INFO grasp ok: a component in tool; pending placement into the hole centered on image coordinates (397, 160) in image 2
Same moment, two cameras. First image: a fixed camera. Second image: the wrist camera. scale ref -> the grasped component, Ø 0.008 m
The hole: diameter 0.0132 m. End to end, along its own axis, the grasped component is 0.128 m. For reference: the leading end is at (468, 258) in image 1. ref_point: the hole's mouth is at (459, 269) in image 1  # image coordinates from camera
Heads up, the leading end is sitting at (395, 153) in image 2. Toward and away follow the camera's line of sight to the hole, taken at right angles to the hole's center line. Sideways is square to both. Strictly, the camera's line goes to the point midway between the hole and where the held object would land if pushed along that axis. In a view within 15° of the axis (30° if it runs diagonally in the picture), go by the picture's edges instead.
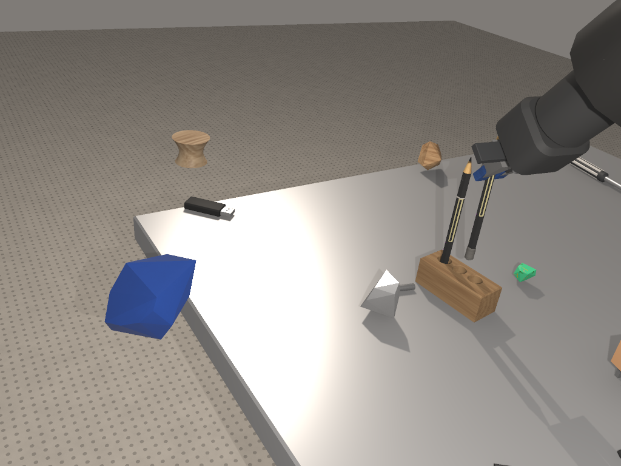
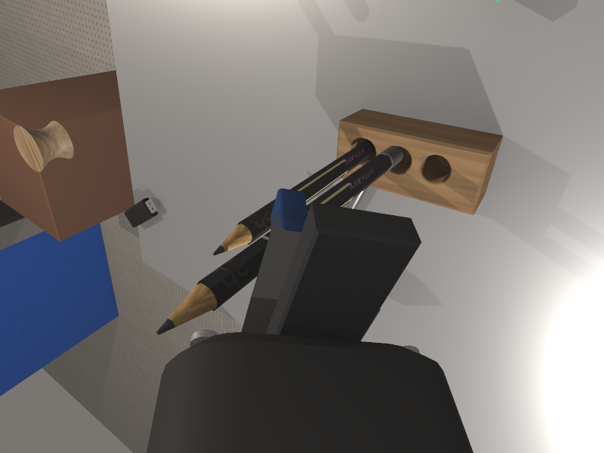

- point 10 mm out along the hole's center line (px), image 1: (462, 260)
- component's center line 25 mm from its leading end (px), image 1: (474, 234)
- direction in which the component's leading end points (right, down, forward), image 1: [-0.09, 0.87, 0.49]
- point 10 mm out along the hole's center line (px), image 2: (389, 167)
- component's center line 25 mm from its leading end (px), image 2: (370, 172)
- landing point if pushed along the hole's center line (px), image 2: (403, 147)
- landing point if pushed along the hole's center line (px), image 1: (466, 268)

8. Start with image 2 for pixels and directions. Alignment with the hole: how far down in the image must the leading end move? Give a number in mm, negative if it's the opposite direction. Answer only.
7

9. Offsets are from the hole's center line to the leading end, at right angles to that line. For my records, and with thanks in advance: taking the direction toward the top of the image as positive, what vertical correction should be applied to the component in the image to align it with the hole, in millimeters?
-7 mm

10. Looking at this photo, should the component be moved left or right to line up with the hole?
It should be moved left.

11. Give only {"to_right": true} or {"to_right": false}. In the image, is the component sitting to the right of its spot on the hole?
{"to_right": true}

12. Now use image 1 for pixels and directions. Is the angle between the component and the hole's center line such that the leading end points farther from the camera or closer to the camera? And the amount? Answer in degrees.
1° closer
